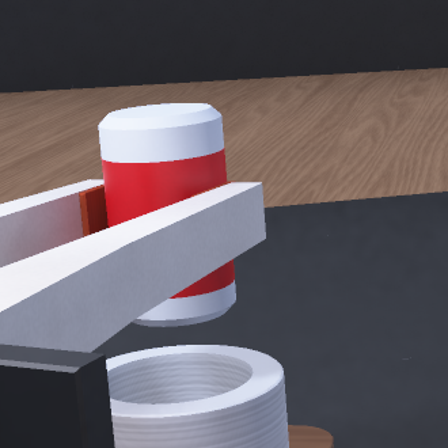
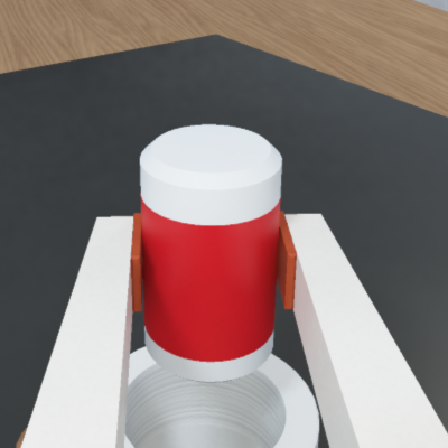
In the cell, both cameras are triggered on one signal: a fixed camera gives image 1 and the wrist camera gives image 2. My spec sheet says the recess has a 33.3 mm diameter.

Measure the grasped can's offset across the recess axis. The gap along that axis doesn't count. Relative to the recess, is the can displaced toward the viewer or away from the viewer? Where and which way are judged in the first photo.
Away from the viewer
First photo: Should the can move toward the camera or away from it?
toward
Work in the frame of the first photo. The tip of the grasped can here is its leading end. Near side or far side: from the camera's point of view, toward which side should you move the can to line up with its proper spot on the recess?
Near side
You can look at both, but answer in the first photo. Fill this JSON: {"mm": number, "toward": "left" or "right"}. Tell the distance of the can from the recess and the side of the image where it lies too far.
{"mm": 1.9, "toward": "right"}
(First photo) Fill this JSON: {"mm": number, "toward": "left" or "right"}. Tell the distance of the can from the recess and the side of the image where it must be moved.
{"mm": 1.9, "toward": "left"}
